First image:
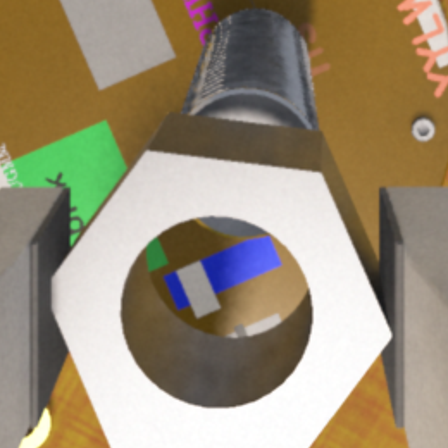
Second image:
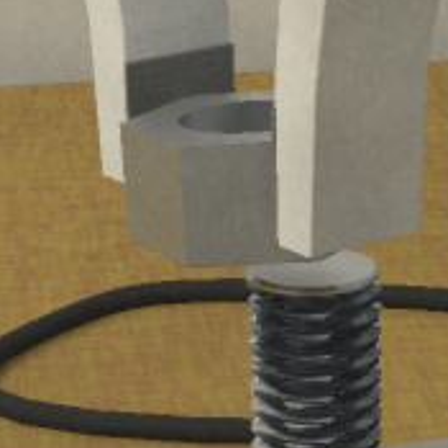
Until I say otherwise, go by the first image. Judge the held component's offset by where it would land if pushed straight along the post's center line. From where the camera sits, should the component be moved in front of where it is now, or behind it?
in front

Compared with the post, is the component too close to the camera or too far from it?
Too far

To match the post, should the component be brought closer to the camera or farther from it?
Closer

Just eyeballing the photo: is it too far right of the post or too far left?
It's too far left.

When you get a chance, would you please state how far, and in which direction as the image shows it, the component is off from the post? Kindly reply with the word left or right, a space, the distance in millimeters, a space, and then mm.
left 0.9 mm

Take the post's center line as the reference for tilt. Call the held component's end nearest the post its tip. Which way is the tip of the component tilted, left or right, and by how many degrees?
Right, 2.7 degrees

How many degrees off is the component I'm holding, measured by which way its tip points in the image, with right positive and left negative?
2.7°
